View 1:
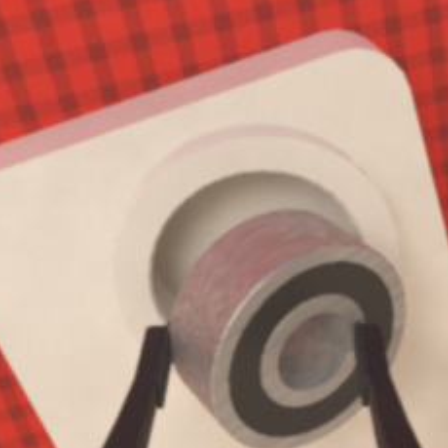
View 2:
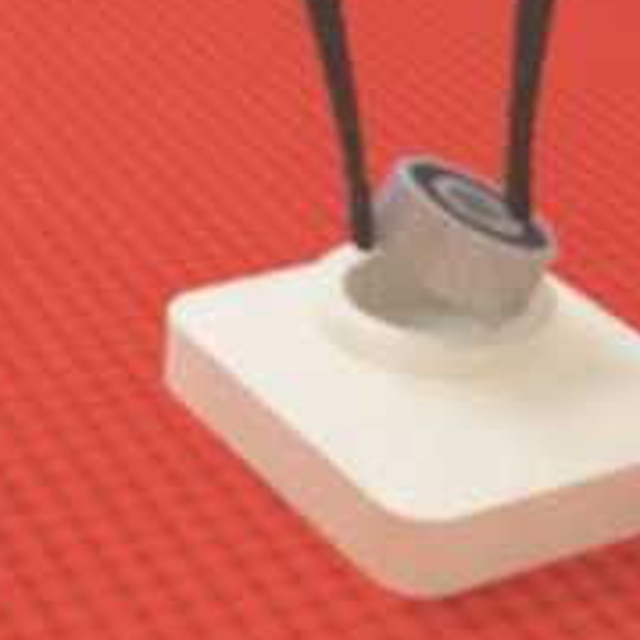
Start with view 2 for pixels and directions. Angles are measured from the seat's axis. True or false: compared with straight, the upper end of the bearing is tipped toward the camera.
False

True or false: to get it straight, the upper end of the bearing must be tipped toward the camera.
True

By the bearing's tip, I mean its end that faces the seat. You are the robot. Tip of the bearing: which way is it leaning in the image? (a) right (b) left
b

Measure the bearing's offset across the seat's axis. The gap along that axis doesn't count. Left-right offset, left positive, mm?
-1.7 mm

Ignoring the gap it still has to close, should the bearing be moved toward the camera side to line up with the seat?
No

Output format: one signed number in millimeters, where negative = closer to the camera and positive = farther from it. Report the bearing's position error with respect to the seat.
-3.3

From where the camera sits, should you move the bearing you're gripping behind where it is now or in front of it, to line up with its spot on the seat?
Behind
